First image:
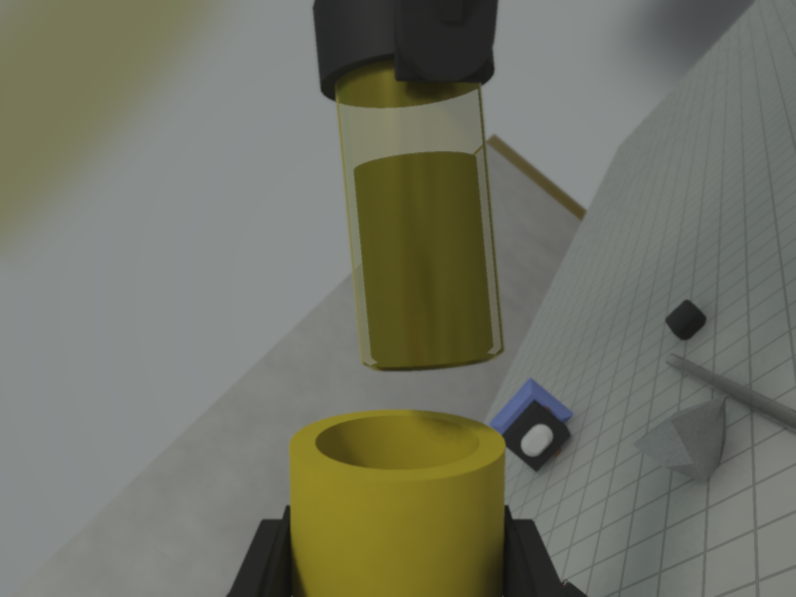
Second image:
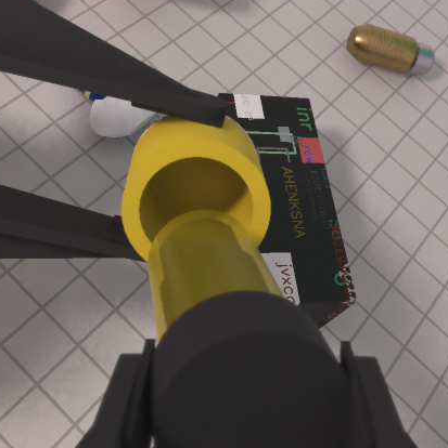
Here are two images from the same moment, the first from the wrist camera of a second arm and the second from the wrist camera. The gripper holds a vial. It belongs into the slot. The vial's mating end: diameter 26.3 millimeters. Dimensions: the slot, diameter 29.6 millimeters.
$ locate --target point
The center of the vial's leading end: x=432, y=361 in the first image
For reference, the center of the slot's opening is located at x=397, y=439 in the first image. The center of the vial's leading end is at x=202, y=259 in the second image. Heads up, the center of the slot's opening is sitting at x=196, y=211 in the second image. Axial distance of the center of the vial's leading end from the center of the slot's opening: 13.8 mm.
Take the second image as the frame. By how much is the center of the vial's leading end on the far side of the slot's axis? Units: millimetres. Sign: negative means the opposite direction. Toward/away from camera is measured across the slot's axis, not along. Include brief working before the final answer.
The second image: tip at x=202, y=259, slot at x=196, y=211
The first image: tip at x=432, y=361, slot at x=397, y=439
Let g be the gap along the axis, d the offset away from the second image's camera, and s the offset to the right in the second image
s ≈ 0.9 mm
In the second image it looks 11.8 mm out along the axis: 0.39 g + 0.92 d - 0.01 s = 11.8
In the first image it looks 13.9 mm out along the axis: 0.95 g + 0.08 d + 0.31 s = 13.9
Solving: g = 13.7 mm, d = 7.0 mm
Final answer: +7.0

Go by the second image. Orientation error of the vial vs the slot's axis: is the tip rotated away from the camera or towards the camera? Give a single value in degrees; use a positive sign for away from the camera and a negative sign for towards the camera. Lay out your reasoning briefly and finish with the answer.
If it were straight, the vial would be seen about 27° from end-on
It's seen about 24° from end-on
Its tail end leans 27 - 24 = 3° towards the camera, so its tip points away from the camera
Final answer: +3

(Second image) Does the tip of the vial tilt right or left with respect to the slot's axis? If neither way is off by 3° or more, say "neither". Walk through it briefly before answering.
Tip at x=202, y=259
50 mm back along its center line: x=239, y=373
If it were straight, that would be at x=207, y=392
The difference has a component of 32.0 px right
At about 5.78 px/mm, that's 32.0 / 5.78 = 5.5 mm
Its tail end leans asin(5.5 / 50) = 6° that way, so its tip points left
Final answer: Left
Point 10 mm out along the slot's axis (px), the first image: x=397, y=385
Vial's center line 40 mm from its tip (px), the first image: x=412, y=141
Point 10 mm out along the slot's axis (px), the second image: x=196, y=227
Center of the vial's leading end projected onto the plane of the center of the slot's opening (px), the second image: x=201, y=235
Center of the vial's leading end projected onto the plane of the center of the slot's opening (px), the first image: x=432, y=434

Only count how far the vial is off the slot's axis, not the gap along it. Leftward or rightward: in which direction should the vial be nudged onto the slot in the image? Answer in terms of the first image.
Leftward

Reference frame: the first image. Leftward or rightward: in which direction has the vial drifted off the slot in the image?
Rightward
